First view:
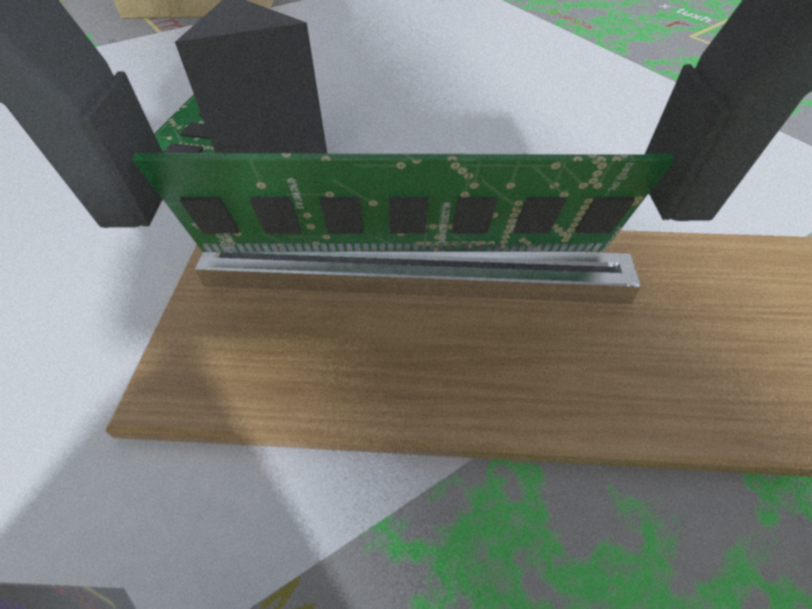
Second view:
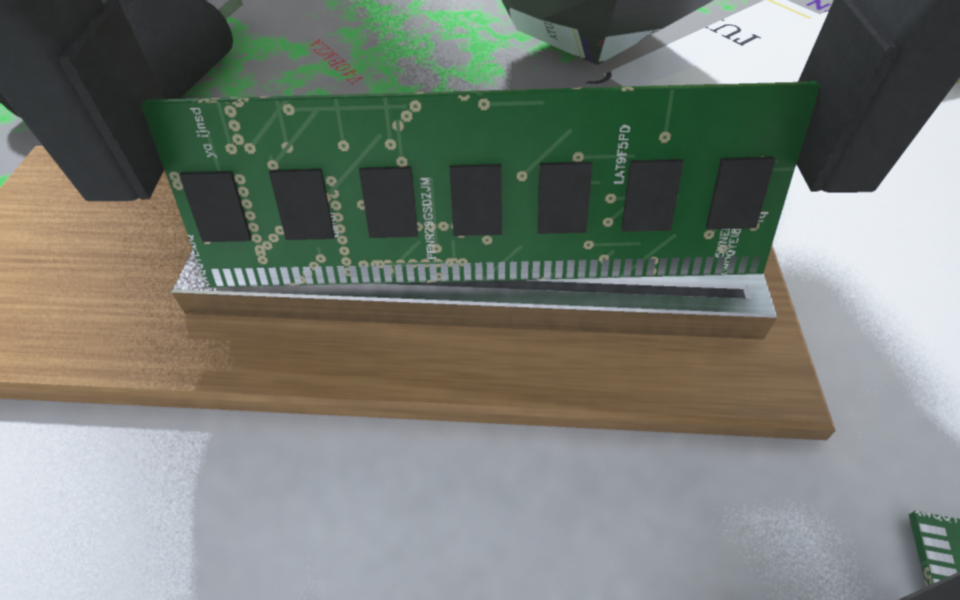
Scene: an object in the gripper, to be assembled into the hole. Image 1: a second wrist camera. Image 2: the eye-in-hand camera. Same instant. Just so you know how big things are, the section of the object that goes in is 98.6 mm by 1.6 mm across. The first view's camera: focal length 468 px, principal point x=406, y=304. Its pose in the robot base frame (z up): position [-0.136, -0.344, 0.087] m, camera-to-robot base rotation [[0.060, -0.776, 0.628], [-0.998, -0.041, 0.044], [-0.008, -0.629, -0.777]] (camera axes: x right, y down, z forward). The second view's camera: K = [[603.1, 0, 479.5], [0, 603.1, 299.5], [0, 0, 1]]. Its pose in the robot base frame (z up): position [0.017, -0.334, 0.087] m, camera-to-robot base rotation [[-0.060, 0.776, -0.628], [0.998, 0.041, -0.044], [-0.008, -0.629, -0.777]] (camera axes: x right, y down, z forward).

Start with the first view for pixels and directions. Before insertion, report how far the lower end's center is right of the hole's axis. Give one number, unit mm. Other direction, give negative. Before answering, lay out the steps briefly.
Lower end at x=404, y=249, hole at x=414, y=260
Gap along the axis ≈ 2.1 mm
Pushed straight in, it lands at x=404, y=255
Its miss has a component of 10.1 px left
Scale that way ≈ 4.02 px/mm
Offset = 10.1 / 4.02 = 2.5 mm
Final answer: -2.5
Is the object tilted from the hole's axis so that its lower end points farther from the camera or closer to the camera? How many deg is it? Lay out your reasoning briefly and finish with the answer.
Lower end at x=404, y=249
30 mm back along its center line: x=405, y=167
If it were straight, that would be at x=402, y=139
The difference has a component of 22.9 px closer to the camera
At about 2.98 px/mm, that's 22.9 / 2.98 = 7.7 mm
Its tail end leans asin(7.7 / 30) = 15° that way, so its lower end points farther from the camera
Final answer: farther, 15°
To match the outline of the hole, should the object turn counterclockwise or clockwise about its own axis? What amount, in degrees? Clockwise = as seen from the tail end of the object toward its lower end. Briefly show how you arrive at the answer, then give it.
Across its lower end, its midline runs from x=213, y=249 to x=592, y=249
Matched to the hole, that would run from x=216, y=238 to x=594, y=260
So it's rolled about 4° counterclockwise
Final answer: clockwise, 4°
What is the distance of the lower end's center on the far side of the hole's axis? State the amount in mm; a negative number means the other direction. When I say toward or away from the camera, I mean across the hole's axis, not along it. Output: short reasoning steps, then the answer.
The first view: lower end at x=404, y=249, hole at x=414, y=260
The second view: lower end at x=483, y=279, hole at x=469, y=280
Let g be the gap along the axis, d the offset away from the first view's camera, and s the offset to the right in the first view
s ≈ -2.5 mm
In the first view it looks 2.6 mm out along the axis: 0.7 g + 0.71 d + 0.01 s = 2.6
In the second view it looks 0.1 mm out along the axis: 0.65 g - 0.76 d + 0.03 s = 0.1
Solving: g = 2.1 mm, d = 1.6 mm
Final answer: 1.6
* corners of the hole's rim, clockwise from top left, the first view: x=227, y=250, x=608, y=264, x=610, y=270, x=224, y=256
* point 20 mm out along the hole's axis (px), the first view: x=415, y=194
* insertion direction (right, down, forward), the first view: [0.01, 0.63, 0.78]
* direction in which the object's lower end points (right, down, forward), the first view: [-0.01, 0.41, 0.91]
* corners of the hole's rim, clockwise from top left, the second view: x=216, y=265, x=733, y=285, x=735, y=295, x=212, y=274
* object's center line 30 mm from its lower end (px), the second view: x=478, y=112
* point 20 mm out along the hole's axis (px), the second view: x=466, y=196
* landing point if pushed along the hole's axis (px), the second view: x=483, y=286
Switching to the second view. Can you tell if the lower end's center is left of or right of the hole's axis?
right
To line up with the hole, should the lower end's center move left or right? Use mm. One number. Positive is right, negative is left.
-2.5
